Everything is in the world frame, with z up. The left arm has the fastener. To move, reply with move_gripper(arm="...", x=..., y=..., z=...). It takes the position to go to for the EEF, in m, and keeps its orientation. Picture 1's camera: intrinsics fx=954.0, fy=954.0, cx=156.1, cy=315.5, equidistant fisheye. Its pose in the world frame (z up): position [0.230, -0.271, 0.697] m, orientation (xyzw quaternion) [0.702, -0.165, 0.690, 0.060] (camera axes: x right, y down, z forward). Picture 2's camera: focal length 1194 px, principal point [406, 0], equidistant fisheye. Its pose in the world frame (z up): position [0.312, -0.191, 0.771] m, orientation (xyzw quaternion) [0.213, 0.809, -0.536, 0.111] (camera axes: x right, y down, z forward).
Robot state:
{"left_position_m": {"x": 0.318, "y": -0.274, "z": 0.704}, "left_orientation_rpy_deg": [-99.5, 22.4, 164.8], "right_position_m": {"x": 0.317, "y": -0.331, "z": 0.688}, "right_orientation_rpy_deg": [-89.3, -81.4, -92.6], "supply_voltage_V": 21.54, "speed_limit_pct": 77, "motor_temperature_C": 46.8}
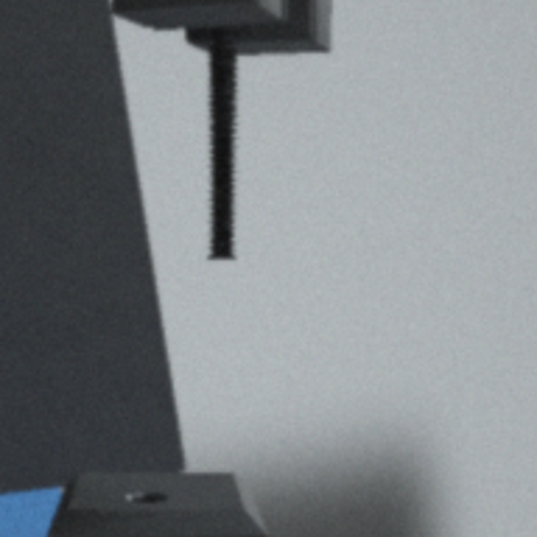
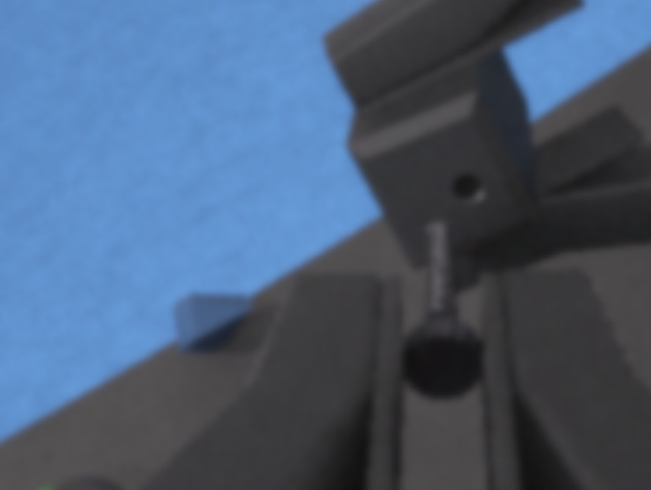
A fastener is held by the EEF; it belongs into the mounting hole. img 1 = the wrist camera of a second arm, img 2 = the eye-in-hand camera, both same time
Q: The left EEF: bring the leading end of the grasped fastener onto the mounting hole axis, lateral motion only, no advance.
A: move_gripper(arm="left", x=0.318, y=-0.273, z=0.697)
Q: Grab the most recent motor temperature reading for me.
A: 46.8 C
